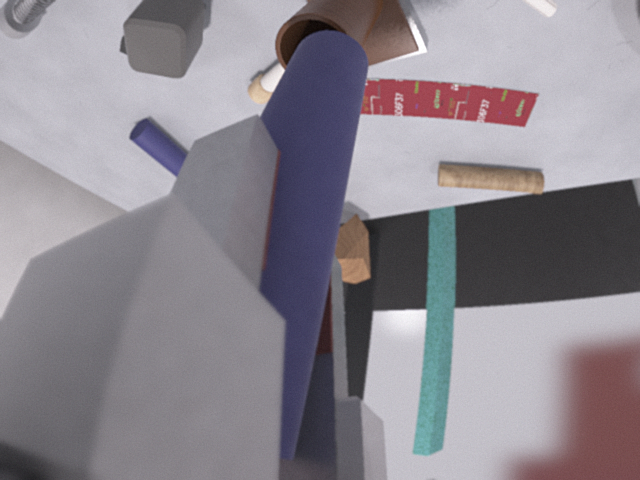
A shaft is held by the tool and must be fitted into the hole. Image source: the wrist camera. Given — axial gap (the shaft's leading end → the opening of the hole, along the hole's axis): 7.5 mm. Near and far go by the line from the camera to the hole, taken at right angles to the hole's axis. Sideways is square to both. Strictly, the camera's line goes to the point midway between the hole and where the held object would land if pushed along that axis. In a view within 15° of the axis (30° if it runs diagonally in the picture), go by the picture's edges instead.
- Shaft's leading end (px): [331, 64]
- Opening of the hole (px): [313, 51]
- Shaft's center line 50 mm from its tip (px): [292, 176]
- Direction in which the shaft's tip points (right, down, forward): [0.18, -0.81, 0.56]
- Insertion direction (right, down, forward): [0.27, -0.78, 0.57]
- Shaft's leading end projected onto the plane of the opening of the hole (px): [336, 55]
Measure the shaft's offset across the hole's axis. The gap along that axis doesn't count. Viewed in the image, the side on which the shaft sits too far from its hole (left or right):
Right
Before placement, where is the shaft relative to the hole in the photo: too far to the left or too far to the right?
It's too far to the right.
